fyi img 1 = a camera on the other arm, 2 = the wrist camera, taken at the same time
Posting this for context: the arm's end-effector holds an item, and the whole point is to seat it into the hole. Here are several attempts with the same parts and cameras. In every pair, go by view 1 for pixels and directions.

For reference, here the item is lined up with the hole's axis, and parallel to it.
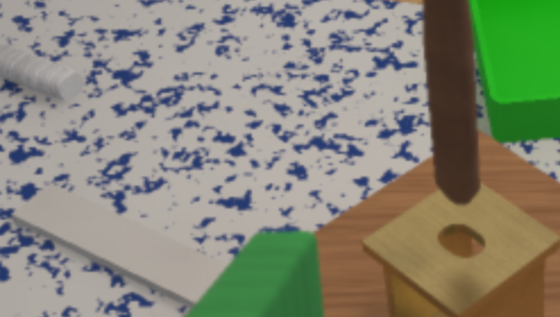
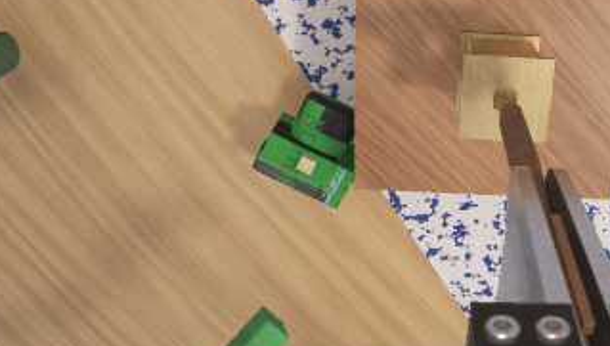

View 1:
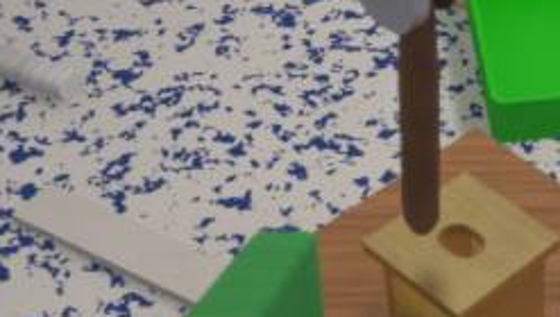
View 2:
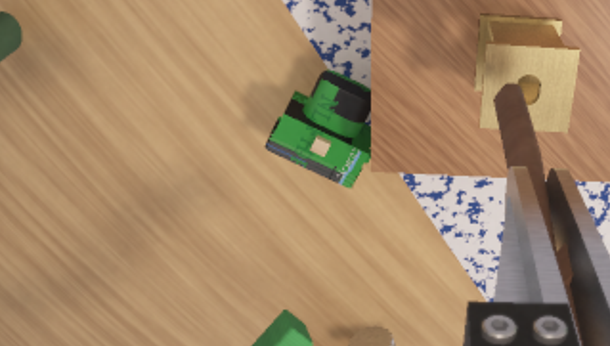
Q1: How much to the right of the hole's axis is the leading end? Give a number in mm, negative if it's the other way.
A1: -8.9

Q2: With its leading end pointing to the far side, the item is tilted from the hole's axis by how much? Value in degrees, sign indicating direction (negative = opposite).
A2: 2

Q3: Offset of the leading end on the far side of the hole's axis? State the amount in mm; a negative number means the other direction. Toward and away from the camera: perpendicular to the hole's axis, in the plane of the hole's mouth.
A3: -3.4

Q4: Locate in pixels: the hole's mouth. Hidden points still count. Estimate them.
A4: (461, 240)
